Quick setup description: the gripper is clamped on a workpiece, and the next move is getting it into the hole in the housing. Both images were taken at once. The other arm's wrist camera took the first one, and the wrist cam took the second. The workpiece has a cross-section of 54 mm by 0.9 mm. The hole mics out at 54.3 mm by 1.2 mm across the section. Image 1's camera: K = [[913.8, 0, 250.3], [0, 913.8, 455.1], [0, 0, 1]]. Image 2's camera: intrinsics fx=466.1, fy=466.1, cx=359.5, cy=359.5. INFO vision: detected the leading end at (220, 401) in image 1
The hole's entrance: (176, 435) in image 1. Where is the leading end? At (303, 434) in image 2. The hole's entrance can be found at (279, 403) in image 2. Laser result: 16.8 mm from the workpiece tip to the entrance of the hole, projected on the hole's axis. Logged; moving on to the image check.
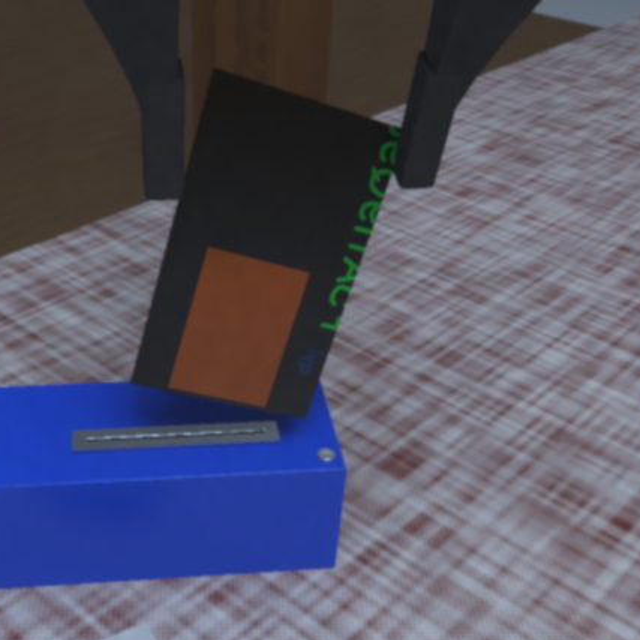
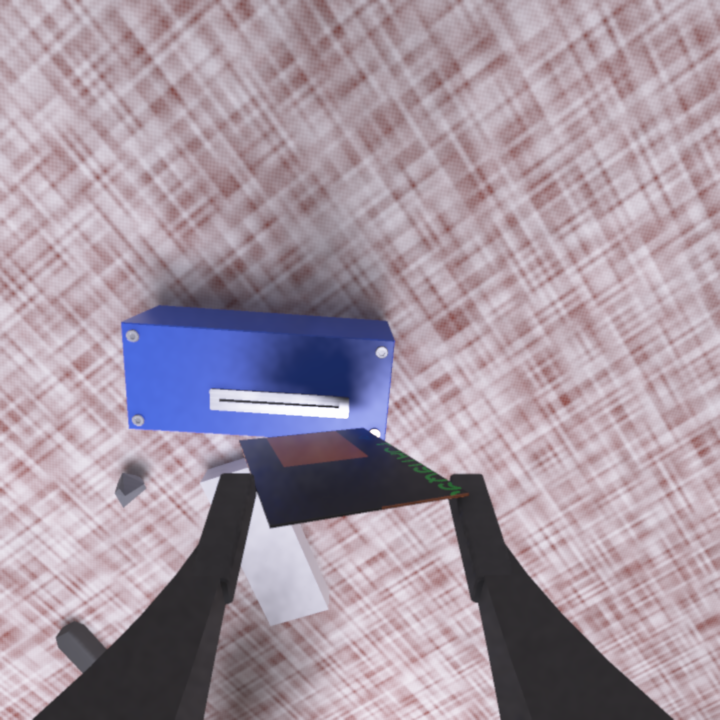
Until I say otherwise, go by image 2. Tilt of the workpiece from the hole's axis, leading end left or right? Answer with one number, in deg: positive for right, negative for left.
-14

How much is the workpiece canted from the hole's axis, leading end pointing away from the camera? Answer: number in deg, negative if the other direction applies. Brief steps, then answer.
Leading end at (303, 434)
50 mm back along its center line: (336, 468)
If it were straight, that would be at (289, 502)
The difference has a component of 38.6 px towards the camera
At about 2.72 px/mm, that's 38.6 / 2.72 = 14.2 mm
Its rear end leans asin(14.2 / 50) = 16° that way, so its leading end points away from the camera
Answer: 16

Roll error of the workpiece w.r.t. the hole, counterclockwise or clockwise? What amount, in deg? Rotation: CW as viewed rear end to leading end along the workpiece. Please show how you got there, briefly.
Across its leading end, its midline runs from (242, 440) to (360, 428)
Matched to the hole, that would run from (242, 437) to (360, 432)
So it's rolled about 3° counterclockwise
Answer: Counterclockwise, 3 deg

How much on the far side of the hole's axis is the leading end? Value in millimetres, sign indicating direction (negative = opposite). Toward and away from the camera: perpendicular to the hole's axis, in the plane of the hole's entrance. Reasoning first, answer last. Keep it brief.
Image 2: leading end at (303, 434), hole at (279, 403)
Image 1: leading end at (220, 401), hole at (176, 435)
Let g be the gap along the axis, d the offset away from image 2's camera, and s the offset to the right in image 2
s ≈ 14.0 mm
In image 2 it looks 8.7 mm out along the axis: 0.4 g + 0.91 d - 0.07 s = 8.7
In image 1 it looks 9.4 mm out along the axis: 0.79 g - 0.6 d - 0.12 s = 9.4
Solving: g = 16.6 mm, d = 3.4 mm
Answer: 3.4

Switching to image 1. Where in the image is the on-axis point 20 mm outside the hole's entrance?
(174, 381)

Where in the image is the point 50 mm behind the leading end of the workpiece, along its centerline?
(271, 236)

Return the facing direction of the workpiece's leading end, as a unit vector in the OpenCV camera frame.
[-0.29, 0.87, 0.39]

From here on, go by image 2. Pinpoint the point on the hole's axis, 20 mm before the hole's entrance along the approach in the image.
(272, 421)

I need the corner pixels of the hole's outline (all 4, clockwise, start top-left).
(222, 398), (336, 405), (336, 408), (222, 401)

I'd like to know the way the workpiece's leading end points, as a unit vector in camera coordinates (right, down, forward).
[-0.33, -0.07, 0.94]

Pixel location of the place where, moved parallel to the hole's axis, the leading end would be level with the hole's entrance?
(307, 418)

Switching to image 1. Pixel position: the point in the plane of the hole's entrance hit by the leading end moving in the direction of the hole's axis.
(219, 446)
